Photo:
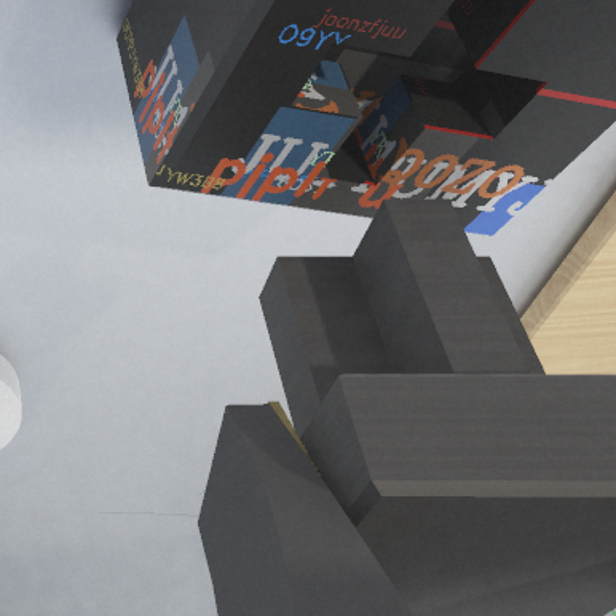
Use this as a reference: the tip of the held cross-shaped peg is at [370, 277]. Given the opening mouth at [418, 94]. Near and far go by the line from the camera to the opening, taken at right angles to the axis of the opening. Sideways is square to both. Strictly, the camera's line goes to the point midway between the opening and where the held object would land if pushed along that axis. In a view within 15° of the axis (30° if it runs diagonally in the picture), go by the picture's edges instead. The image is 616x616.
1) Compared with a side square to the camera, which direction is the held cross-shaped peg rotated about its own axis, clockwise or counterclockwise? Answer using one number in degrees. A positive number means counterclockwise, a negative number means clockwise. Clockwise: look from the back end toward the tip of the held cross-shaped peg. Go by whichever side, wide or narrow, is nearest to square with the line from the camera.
-33.2
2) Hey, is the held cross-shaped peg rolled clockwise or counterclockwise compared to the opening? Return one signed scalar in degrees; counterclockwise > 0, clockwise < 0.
12.5
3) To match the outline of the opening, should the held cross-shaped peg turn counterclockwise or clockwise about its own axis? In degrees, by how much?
12.5° clockwise
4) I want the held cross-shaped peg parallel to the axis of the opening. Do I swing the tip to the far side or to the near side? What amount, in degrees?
3.4° to the near side
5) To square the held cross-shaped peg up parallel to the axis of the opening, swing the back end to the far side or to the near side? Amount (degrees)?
3.4° to the far side
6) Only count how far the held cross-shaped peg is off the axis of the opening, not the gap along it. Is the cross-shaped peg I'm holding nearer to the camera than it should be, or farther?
It's farther than it should be.
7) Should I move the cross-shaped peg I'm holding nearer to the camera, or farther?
I should move it nearer.
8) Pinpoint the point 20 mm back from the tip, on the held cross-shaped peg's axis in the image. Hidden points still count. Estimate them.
[418, 407]
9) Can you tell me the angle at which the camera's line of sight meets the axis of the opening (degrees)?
47.0
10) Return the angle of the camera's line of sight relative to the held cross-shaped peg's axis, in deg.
51.6
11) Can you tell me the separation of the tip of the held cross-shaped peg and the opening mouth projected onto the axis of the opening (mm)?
9.0
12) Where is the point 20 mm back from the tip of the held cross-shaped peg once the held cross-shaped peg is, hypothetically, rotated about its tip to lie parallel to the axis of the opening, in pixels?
[420, 412]
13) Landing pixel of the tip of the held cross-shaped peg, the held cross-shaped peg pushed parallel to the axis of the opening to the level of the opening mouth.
[351, 223]
